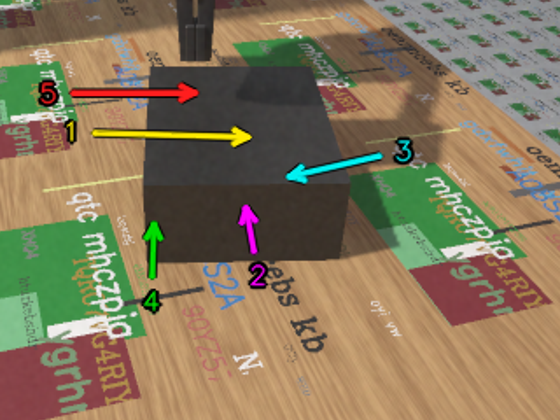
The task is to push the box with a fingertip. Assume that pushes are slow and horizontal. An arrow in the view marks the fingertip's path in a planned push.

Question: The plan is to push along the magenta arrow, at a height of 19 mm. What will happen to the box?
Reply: It slides along with almost no turn.

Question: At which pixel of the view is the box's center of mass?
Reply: (237, 155)

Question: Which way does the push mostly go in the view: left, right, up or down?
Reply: up

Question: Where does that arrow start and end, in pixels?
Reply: From (254, 251) to (245, 208)
